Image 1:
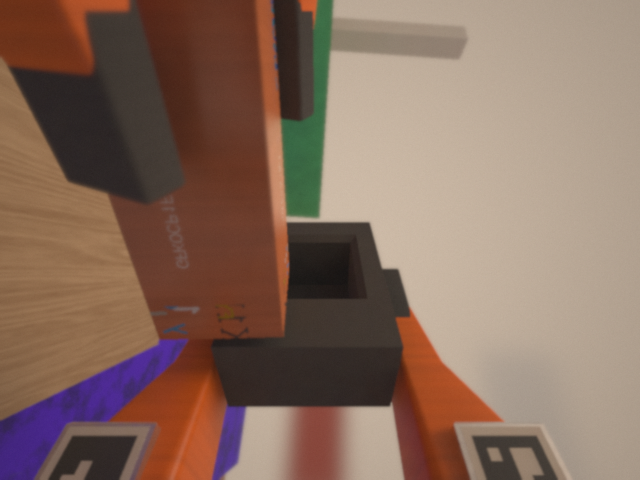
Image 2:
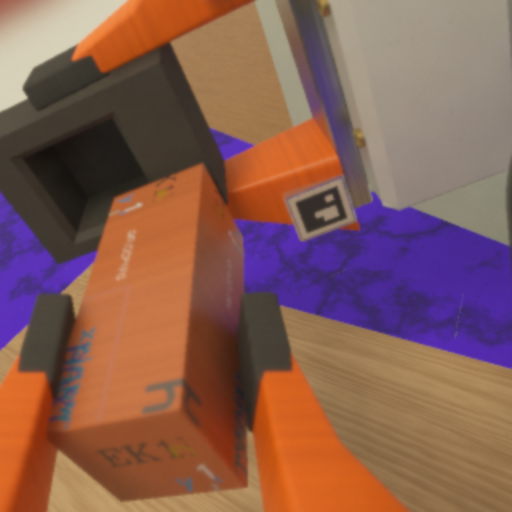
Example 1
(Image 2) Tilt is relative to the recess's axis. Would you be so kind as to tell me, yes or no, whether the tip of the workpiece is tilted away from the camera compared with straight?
No

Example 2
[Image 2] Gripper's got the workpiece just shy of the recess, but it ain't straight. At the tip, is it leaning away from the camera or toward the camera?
Toward

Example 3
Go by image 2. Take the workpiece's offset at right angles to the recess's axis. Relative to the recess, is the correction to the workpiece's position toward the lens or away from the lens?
Toward the lens

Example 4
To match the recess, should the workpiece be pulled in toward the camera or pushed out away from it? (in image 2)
Pulled in

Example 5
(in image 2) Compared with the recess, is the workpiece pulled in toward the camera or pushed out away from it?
Pushed out

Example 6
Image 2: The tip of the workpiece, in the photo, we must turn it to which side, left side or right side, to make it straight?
left

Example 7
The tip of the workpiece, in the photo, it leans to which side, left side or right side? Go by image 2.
right

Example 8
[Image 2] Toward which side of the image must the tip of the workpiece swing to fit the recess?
Left

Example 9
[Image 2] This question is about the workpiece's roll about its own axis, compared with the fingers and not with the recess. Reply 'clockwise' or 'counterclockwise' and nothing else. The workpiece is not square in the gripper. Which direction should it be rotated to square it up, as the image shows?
clockwise

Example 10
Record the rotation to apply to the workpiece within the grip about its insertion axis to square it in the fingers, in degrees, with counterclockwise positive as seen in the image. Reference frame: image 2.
-27°

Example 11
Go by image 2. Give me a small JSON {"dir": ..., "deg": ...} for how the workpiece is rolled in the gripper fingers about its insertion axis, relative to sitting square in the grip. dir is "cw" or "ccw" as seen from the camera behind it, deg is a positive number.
{"dir": "ccw", "deg": 27}

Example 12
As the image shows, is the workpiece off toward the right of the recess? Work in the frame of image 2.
Yes

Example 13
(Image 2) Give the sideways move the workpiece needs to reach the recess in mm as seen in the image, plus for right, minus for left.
-25 mm

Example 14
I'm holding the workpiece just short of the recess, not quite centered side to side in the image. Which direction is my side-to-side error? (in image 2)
Rightward.

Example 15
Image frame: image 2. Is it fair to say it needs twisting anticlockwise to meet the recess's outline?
No

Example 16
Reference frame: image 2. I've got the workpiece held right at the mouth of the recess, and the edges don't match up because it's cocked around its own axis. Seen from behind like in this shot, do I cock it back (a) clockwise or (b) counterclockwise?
a

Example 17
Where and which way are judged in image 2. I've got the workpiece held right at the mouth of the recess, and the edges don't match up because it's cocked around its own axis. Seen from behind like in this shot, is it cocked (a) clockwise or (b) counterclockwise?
b
